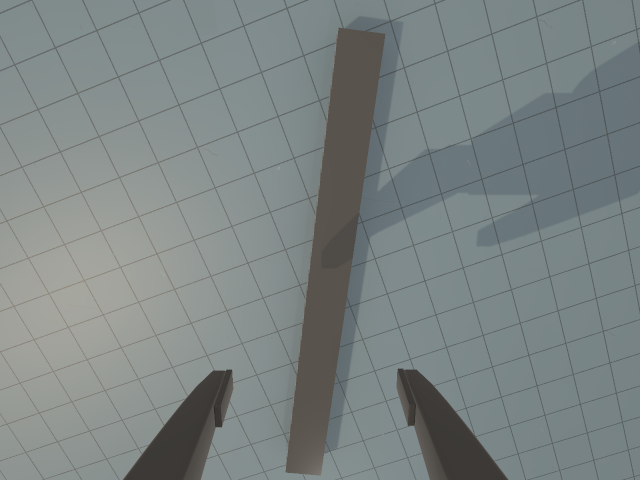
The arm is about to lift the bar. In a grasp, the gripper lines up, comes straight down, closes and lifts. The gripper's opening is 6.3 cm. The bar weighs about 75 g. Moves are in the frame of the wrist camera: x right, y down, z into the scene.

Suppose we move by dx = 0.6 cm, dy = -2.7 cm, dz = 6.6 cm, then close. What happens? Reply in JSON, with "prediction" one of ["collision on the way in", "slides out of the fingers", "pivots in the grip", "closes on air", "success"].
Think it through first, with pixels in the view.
Open fingertips: (268, 289) and (385, 289)
Their height above the table: 1.0 cm
Way in: clear.
The fingers overlap it by 0.6 cm from their tips.
Width at the pads: 2.1 cm
Once gripped, the pads press on it about 5° from head-on.
Weight: about 75 g
Center of mass: (328, 278), 0.6 cm horizontally from the middle of where it's gripped
The pads can hold that.
Answer: {"prediction": "success"}

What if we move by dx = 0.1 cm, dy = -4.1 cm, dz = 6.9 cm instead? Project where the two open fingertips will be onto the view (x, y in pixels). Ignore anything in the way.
(260, 263) and (377, 262)

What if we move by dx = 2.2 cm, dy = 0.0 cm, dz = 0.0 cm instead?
(289, 379) and (452, 377)
